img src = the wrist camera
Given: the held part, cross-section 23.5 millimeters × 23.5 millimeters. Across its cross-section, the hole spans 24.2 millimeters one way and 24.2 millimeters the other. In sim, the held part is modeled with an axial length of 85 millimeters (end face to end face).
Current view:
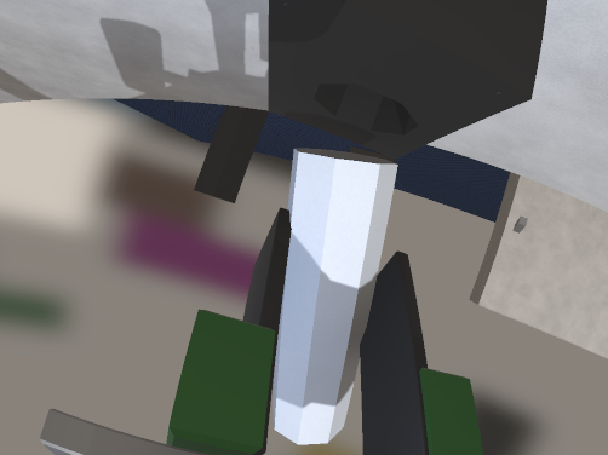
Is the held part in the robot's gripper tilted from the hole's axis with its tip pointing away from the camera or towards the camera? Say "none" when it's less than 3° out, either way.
Towards
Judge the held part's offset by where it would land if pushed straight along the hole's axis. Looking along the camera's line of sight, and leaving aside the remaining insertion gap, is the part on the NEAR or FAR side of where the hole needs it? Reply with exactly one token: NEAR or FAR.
FAR
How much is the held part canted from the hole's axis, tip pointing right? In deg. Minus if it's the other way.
-12
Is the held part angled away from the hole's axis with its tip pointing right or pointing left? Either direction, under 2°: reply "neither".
Left
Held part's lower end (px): (345, 155)
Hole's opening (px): (364, 110)
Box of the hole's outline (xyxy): [314, 83, 416, 134]
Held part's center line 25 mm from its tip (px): (331, 251)
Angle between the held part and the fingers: 67°
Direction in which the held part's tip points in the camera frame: [0.12, -0.89, -0.44]
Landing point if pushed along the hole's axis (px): (359, 115)
